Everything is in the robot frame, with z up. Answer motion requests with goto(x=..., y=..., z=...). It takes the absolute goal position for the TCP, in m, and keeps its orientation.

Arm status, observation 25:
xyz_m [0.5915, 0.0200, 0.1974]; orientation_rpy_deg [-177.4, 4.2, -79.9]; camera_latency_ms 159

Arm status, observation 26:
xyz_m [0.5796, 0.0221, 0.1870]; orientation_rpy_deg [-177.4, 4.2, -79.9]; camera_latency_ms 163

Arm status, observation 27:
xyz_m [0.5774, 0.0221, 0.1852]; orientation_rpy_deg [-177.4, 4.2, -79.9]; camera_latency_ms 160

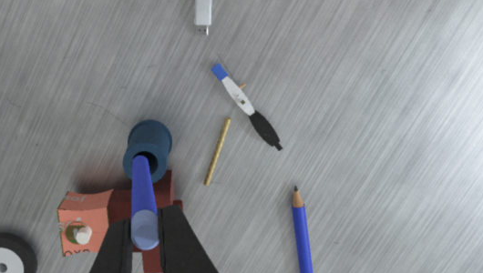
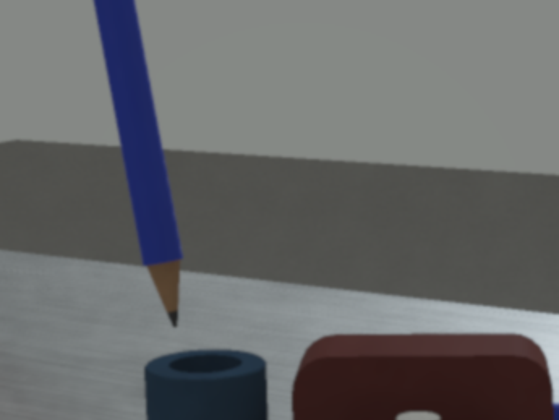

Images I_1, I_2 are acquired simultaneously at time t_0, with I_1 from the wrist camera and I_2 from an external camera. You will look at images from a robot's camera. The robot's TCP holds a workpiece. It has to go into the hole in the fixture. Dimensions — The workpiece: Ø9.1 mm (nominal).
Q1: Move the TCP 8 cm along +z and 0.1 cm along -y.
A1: goto(x=0.5774, y=0.0211, z=0.2652)
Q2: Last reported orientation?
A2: [-177.4, 4.2, -79.9]
